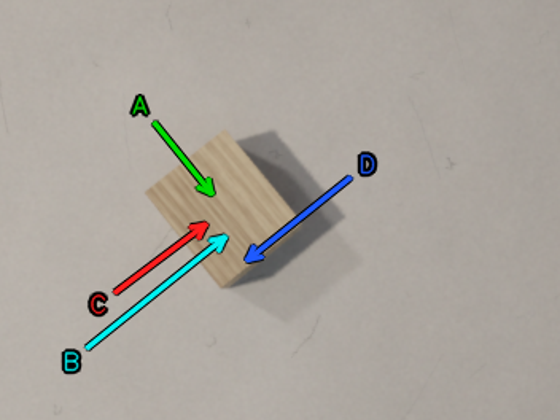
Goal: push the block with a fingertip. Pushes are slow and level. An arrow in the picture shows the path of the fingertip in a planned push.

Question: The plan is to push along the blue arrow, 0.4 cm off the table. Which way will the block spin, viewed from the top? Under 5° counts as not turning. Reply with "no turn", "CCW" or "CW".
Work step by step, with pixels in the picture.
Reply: The push goes from [349, 178] to [247, 259].
In the picture, it goes mostly left.
The center of mass is at [226, 211].
The push's line passes below the center of mass.
Pushing left, below the center of mass, turns it clockwise.
Answer: CW
